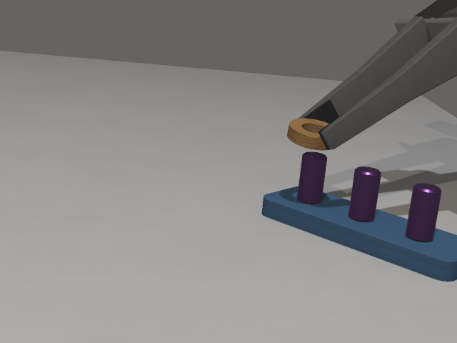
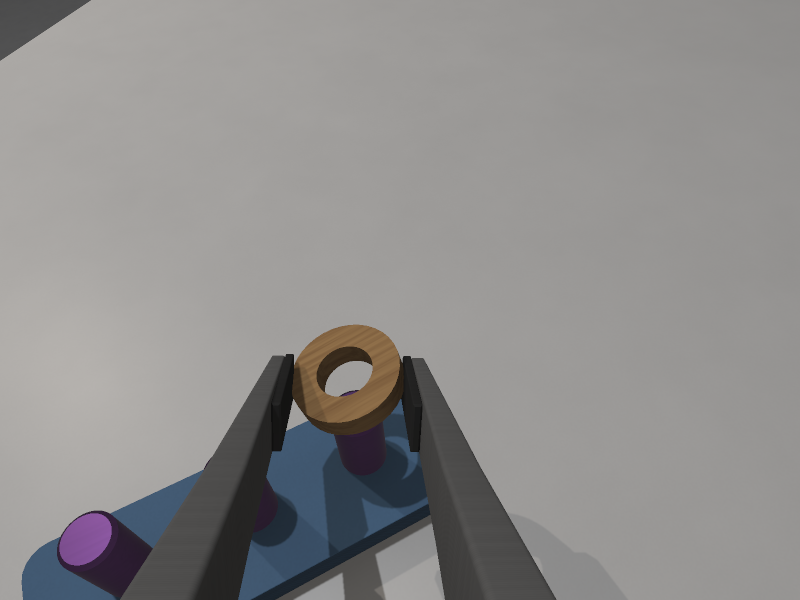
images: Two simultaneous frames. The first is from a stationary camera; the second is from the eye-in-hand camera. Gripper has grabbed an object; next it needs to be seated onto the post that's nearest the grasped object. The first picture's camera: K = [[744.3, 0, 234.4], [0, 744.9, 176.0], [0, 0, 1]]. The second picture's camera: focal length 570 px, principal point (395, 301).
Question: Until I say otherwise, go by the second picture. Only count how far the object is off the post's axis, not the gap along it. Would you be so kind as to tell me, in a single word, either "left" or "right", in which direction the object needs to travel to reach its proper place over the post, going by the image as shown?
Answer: left

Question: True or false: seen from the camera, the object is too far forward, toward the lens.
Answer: False

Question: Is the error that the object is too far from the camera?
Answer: Yes

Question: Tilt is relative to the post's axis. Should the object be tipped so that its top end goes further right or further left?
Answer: right

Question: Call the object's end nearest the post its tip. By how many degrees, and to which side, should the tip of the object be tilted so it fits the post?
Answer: 10° to the left

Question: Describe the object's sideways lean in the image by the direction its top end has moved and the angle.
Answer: Left, 10°
